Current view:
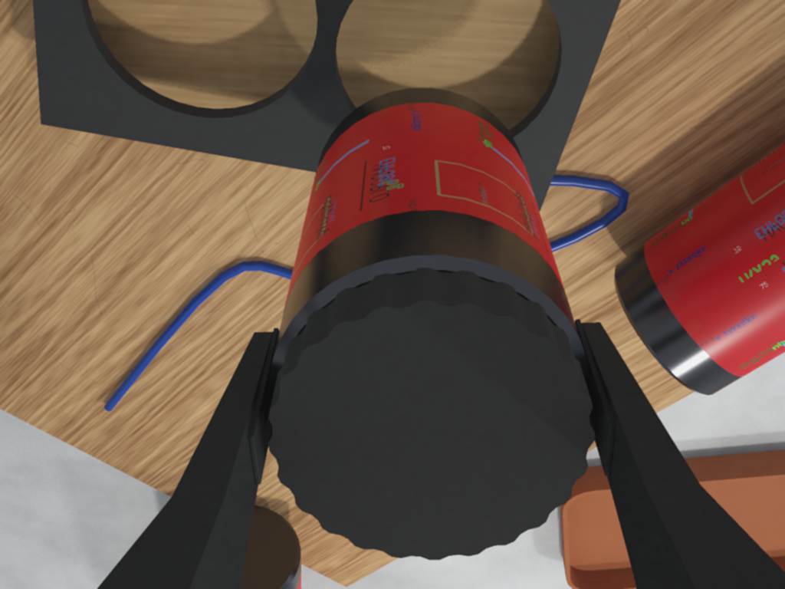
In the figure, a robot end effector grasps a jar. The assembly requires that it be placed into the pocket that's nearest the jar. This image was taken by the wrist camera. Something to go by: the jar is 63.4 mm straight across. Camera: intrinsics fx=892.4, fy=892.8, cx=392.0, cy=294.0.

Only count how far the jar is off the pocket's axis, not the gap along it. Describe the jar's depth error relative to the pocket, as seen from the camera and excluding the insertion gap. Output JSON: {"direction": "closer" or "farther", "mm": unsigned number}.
{"direction": "farther", "mm": 22.5}
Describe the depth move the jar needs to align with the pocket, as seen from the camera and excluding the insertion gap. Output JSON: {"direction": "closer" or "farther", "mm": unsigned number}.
{"direction": "closer", "mm": 22.5}
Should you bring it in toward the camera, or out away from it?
In toward the camera
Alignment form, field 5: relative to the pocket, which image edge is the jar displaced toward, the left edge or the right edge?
Left edge
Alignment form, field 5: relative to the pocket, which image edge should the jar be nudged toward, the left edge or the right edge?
Right edge
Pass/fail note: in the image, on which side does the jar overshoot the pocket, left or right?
Left
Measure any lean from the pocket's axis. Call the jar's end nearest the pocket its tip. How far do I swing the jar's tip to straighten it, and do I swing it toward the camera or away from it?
12°, toward the camera
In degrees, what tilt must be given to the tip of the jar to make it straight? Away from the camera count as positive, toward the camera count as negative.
-12°
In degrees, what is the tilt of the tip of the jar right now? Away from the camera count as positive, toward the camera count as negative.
+12°
